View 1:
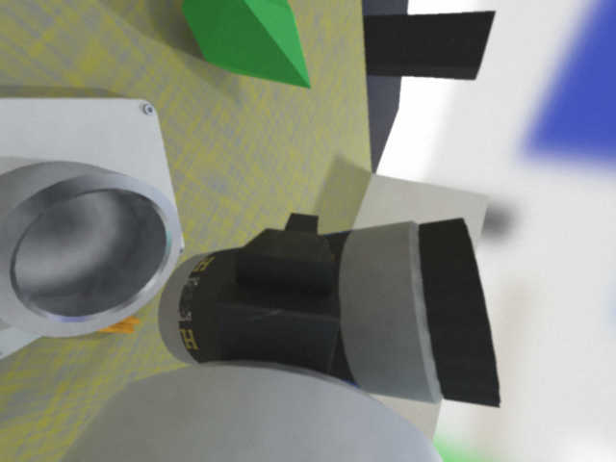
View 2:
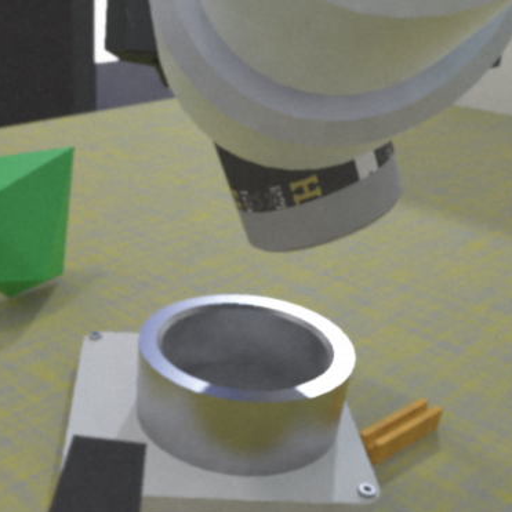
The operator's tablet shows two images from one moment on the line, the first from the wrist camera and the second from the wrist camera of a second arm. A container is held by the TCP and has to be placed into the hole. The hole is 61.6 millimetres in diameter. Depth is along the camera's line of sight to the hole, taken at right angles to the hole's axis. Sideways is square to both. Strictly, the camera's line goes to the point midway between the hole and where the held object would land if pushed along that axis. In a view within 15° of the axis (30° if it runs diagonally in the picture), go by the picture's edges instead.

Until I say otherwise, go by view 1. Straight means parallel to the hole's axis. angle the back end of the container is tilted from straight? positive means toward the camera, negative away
+19°

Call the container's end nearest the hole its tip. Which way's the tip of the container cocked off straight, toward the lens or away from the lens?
Away

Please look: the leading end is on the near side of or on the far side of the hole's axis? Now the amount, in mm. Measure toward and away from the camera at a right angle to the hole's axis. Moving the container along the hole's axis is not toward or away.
29.5 mm to the far side

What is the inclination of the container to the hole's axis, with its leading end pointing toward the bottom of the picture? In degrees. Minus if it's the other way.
17

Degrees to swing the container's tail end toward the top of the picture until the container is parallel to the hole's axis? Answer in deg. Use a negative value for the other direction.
-17
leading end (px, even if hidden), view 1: (208, 305)
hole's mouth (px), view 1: (110, 255)
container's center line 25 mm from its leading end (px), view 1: (244, 305)
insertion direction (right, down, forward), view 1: [-0.89, -0.27, 0.36]
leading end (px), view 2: (324, 218)
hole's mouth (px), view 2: (244, 342)
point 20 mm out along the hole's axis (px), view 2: (251, 293)
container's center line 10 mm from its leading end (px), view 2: (316, 191)
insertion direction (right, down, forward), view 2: [-0.02, 0.83, 0.55]
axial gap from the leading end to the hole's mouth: 42.5 mm
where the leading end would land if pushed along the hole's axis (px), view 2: (304, 324)
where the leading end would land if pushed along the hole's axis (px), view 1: (153, 277)
